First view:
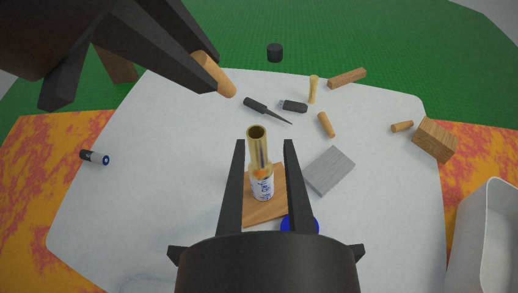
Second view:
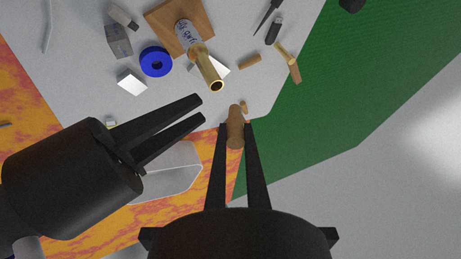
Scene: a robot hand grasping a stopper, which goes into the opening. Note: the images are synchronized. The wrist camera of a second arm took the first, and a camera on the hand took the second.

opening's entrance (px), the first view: (256, 132)
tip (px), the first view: (229, 91)
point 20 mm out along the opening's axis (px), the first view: (254, 115)
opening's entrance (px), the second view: (216, 86)
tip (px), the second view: (234, 108)
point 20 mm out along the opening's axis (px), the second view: (224, 99)
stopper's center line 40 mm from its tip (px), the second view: (235, 140)
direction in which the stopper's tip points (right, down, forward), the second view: [0.00, -0.67, 0.74]
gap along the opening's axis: 45.0 mm
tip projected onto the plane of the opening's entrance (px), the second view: (215, 75)
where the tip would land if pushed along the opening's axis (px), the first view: (238, 133)

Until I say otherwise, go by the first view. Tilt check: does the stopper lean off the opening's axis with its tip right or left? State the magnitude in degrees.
right, 19°

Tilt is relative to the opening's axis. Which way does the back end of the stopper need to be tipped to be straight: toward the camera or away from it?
The back end needs to be tipped away from the camera.

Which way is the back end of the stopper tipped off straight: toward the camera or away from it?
The back end is tipped toward the camera.
